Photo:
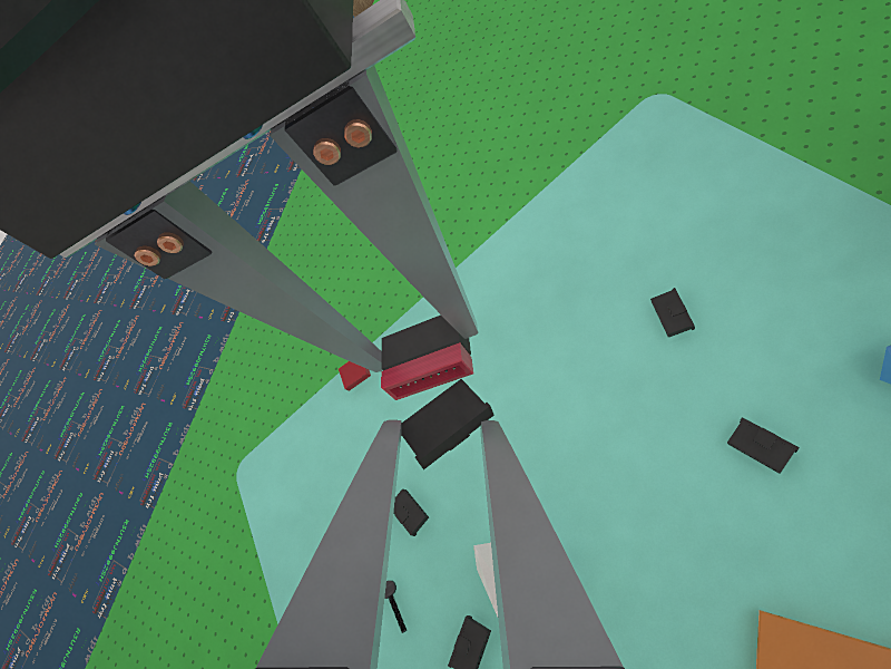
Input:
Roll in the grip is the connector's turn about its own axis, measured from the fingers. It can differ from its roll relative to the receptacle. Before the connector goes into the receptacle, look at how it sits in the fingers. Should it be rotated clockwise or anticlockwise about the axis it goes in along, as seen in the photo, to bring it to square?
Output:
It should be rotated clockwise.
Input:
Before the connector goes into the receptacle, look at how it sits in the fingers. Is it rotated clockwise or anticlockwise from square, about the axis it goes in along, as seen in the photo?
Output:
It's rotated anticlockwise from square.
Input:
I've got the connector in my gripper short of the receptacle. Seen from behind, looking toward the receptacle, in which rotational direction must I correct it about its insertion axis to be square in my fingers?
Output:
Clockwise
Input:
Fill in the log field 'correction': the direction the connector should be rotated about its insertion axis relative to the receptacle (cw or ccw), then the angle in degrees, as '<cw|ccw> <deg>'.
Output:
ccw 12
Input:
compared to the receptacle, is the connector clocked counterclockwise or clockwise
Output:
clockwise
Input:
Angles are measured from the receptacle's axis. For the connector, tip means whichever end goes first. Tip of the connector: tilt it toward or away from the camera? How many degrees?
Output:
Toward, 11°
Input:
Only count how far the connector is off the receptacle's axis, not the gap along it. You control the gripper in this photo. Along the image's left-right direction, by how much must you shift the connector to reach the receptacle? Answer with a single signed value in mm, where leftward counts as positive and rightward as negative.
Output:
+0.9 mm
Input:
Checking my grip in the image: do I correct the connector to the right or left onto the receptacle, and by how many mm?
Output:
Left, 0.9 mm
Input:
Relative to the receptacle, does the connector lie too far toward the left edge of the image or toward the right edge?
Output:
It lies too far toward the right edge.
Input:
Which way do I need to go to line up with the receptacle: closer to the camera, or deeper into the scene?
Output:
Closer to the camera.
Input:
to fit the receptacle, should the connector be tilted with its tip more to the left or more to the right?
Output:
right
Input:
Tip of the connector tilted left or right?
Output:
Left
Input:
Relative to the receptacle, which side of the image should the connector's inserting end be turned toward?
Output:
Right
